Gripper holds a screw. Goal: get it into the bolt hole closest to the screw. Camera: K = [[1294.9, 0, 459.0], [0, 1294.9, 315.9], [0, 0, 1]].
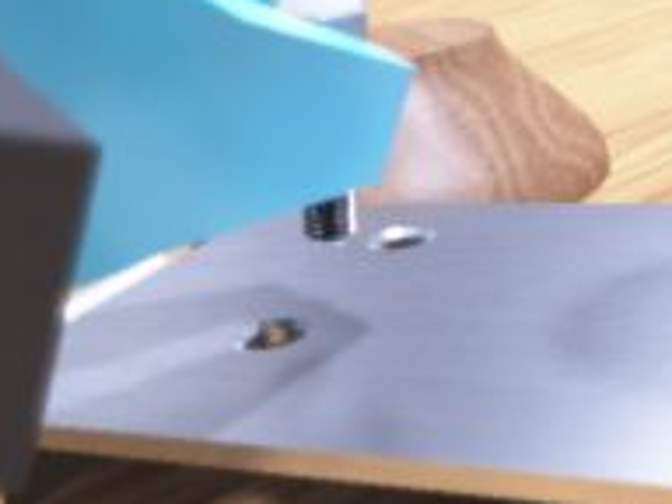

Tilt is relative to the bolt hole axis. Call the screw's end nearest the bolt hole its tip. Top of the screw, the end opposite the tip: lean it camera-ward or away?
Away
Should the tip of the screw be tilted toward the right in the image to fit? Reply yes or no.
yes
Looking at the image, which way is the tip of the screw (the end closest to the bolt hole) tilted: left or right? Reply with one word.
left
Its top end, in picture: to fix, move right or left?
left
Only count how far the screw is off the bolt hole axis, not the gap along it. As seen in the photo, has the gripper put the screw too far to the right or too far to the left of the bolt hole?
It has put it too far to the right.
